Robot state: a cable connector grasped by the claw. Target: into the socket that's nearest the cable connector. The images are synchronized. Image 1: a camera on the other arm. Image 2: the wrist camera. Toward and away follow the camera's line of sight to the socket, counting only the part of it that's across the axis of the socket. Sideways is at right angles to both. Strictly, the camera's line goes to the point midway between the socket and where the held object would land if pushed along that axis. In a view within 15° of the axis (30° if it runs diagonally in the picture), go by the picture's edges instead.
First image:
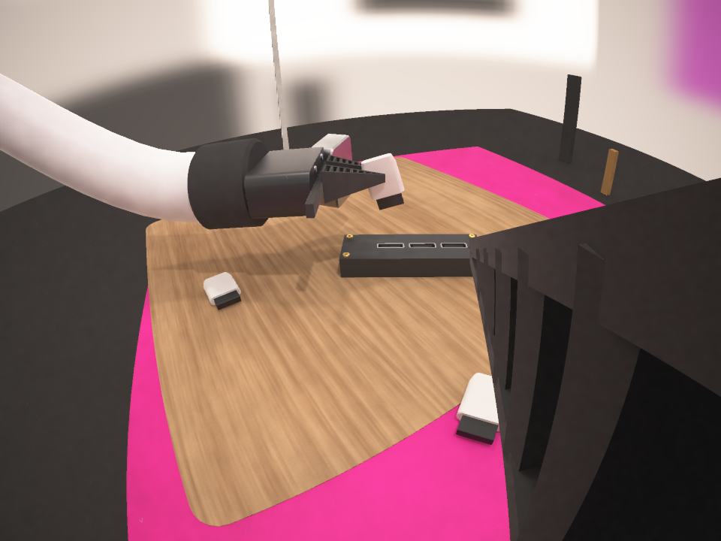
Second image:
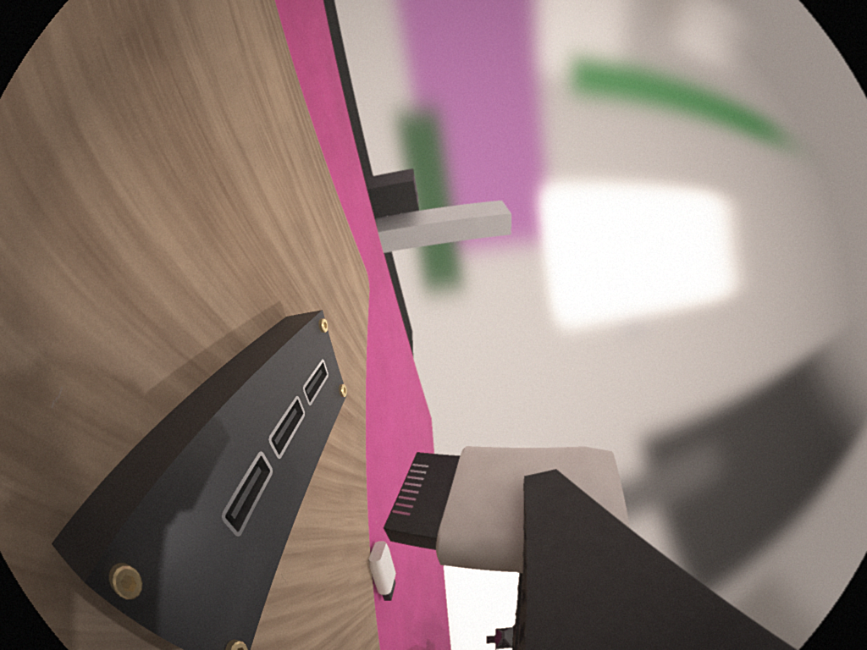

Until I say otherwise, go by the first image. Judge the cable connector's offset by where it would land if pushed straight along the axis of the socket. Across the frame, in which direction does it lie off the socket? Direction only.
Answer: right
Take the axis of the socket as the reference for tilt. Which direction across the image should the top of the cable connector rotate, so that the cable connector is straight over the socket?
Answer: Right
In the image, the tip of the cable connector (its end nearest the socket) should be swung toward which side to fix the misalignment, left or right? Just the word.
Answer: left
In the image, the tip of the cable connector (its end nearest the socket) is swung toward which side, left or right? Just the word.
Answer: right
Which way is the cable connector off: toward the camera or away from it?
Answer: Toward the camera, 0.8 mm.
